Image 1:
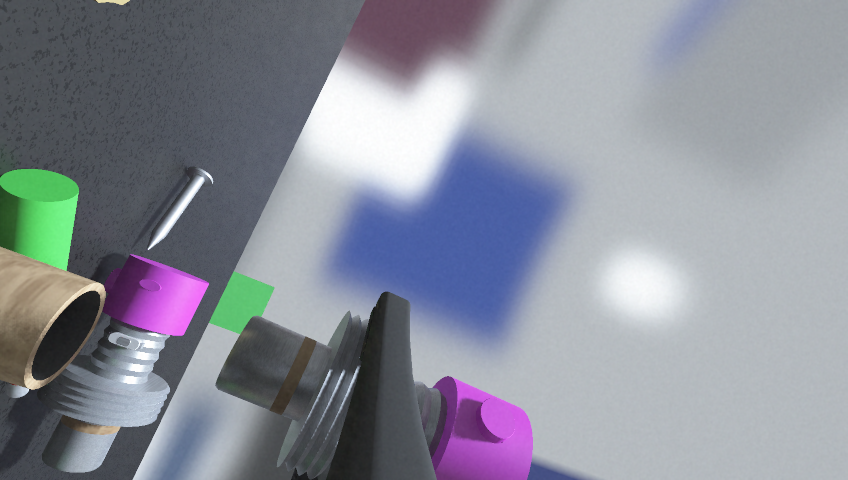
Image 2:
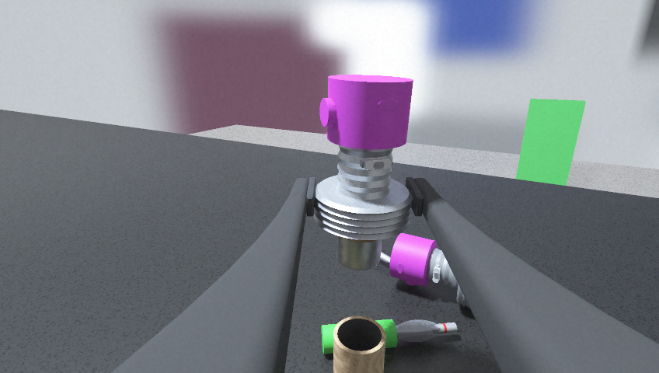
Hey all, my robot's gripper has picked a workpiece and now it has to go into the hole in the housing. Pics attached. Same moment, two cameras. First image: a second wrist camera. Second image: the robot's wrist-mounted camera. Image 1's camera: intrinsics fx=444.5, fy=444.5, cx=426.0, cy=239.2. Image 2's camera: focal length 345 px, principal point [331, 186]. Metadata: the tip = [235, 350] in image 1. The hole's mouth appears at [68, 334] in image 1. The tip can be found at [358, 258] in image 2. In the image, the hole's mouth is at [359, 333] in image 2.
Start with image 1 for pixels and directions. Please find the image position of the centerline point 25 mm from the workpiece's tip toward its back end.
[342, 395]
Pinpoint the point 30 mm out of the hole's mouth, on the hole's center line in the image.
[234, 389]
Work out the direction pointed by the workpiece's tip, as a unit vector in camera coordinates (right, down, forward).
[-0.88, -0.44, -0.17]
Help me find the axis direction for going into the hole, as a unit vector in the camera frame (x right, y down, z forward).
[-0.89, -0.40, -0.20]
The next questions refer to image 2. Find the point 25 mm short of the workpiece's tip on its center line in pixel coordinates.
[362, 198]
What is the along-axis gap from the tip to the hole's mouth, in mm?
26.5 mm
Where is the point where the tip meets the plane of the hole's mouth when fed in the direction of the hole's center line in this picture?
[356, 314]
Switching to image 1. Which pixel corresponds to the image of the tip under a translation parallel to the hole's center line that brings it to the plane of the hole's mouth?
[105, 303]
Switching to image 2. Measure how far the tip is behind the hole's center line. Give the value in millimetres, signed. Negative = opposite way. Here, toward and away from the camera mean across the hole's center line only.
10.4
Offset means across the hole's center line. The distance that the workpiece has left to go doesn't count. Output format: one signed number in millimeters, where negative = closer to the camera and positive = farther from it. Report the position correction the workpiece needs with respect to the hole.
-10.4
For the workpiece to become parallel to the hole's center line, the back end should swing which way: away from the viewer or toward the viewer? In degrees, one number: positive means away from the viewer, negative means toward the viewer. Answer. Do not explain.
2
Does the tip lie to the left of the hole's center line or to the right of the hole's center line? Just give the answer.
left
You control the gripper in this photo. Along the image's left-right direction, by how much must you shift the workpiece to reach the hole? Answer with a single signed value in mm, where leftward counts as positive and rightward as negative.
-1.3 mm
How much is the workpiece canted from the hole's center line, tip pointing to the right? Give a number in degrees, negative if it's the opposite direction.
-2
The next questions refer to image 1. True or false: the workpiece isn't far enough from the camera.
False
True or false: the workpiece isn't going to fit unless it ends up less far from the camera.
True
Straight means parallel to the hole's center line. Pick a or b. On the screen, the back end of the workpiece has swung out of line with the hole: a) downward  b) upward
a
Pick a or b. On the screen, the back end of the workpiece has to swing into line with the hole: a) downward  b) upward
b
